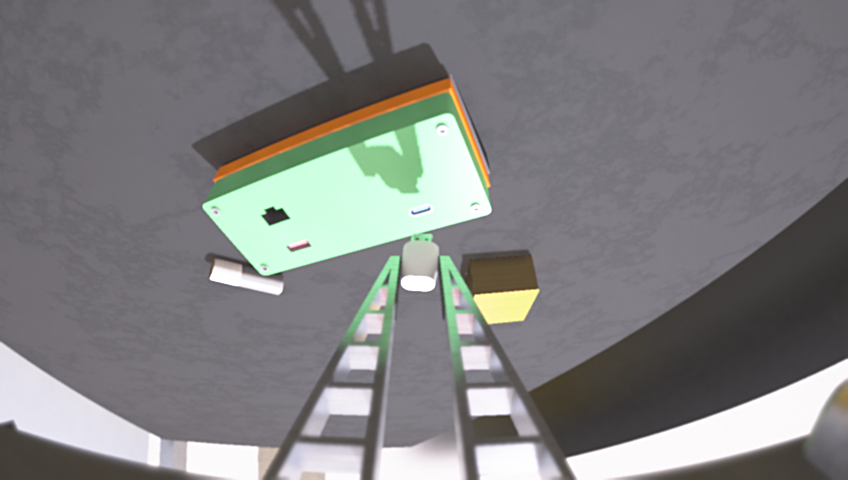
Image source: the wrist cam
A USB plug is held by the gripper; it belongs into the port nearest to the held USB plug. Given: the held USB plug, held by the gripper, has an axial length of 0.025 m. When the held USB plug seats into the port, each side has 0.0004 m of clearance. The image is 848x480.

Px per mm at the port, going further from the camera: 1.8
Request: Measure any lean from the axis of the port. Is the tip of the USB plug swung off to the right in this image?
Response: Yes.
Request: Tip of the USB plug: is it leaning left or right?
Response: Right.
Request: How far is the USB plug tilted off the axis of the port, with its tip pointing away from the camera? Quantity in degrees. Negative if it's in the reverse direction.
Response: 0
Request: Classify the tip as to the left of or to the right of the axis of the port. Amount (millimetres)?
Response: Right, 1.0 mm
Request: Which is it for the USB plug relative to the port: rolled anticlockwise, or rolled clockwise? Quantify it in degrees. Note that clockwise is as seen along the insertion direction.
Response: Clockwise, 22°
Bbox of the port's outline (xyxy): [410, 205, 431, 215]
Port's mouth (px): [420, 210]
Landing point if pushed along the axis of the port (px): [423, 211]
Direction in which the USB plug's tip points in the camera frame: [0.07, -0.70, 0.71]
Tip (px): [422, 235]
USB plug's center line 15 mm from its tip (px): [419, 263]
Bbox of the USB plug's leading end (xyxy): [412, 232, 432, 238]
